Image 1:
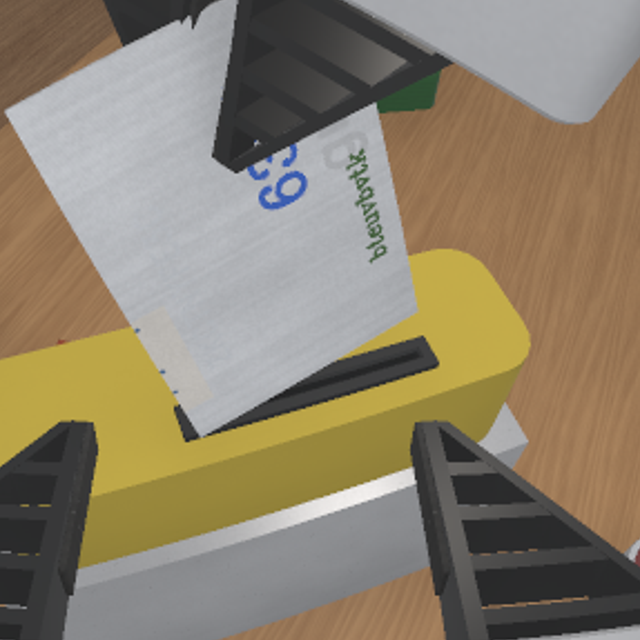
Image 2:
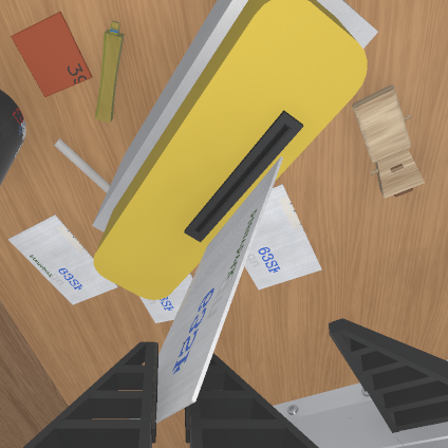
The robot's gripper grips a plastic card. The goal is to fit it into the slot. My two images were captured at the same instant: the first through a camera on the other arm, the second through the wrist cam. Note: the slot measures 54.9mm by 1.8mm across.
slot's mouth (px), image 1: [311, 384]
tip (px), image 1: [311, 373]
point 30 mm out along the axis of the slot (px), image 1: [323, 299]
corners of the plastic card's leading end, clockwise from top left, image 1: [205, 431], [410, 312], [413, 315], [206, 434]
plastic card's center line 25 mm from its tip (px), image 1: [282, 298]
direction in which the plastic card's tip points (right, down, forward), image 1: [0.27, 0.65, 0.71]
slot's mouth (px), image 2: [237, 185]
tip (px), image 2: [240, 207]
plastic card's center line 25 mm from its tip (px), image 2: [220, 254]
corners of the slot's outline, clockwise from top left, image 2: [283, 127], [287, 130], [199, 232], [195, 230]
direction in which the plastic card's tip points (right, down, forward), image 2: [0.36, -0.72, 0.59]
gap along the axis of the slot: 9.9 mm
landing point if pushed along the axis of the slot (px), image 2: [240, 193]
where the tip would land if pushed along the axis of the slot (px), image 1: [307, 398]
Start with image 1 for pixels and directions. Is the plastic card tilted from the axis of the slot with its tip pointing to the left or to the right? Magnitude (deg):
17.1° right
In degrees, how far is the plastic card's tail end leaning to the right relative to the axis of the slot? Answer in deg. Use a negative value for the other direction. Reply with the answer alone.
-17.1
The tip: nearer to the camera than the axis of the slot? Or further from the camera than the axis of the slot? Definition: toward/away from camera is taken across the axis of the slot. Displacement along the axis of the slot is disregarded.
nearer
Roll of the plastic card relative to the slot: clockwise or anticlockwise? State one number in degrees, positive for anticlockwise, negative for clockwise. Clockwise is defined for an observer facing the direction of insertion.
6.7
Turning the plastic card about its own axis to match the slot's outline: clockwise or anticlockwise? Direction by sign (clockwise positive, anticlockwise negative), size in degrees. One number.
6.7
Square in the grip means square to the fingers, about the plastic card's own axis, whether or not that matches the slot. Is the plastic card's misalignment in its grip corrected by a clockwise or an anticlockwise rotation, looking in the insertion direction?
Anticlockwise
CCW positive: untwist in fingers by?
+22.8°
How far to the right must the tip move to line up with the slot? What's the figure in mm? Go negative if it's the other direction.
0.4
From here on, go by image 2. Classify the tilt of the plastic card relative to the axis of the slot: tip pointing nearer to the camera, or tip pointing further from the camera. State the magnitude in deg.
7.8° nearer
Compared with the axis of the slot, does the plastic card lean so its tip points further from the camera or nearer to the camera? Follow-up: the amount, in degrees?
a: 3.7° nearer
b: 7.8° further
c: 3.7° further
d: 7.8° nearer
d
